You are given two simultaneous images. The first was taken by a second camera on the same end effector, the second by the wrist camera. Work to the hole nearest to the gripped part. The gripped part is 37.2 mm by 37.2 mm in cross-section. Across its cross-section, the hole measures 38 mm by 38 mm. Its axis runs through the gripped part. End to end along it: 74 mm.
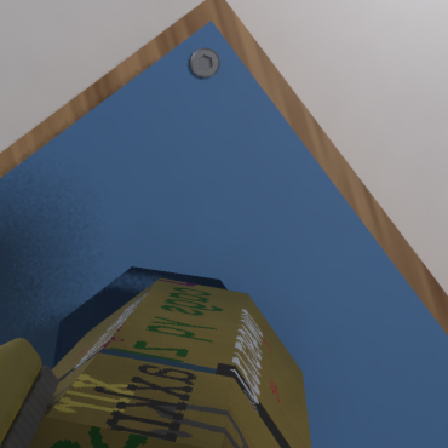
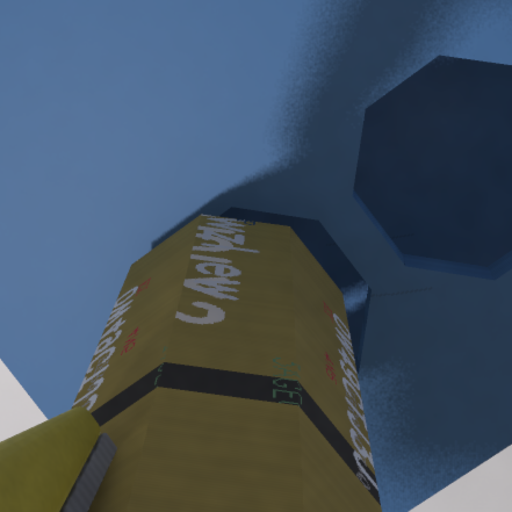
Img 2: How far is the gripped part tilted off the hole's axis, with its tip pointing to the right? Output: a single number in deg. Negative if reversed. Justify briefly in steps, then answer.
Tip at [231, 319]
30 mm back along its center line: [219, 425]
If it were straight, that would be at [204, 408]
The difference has a component of 18.6 px to the right
At about 7.2 px/mm, that's 18.6 / 7.2 = 2.6 mm
Its rear end leans asin(2.6 / 30) = 5° that way, so its tip points to the left
So: -5

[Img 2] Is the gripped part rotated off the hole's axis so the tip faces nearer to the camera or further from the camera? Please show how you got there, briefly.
Tip at [231, 319]
30 mm back along its center line: [219, 425]
If it were straight, that would be at [204, 408]
The difference has a component of 13.1 px further from the camera
At about 6.78 px/mm, that's 13.1 / 6.78 = 1.9 mm
Its rear end leans asin(1.9 / 30) = 4° that way, so its tip points nearer to the camera
So: Nearer
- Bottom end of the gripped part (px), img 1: [186, 399]
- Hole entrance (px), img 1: [160, 384]
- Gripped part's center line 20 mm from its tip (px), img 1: [172, 441]
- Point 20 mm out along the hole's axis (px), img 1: [151, 434]
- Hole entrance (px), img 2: [260, 314]
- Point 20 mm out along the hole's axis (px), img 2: [249, 366]
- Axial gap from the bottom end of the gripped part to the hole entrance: 4.5 mm
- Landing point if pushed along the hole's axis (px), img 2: [234, 309]
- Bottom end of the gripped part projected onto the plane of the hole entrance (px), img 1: [187, 389]

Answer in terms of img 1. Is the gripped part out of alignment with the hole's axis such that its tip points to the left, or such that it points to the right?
Right

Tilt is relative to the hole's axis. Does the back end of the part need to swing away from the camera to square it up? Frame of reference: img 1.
Yes
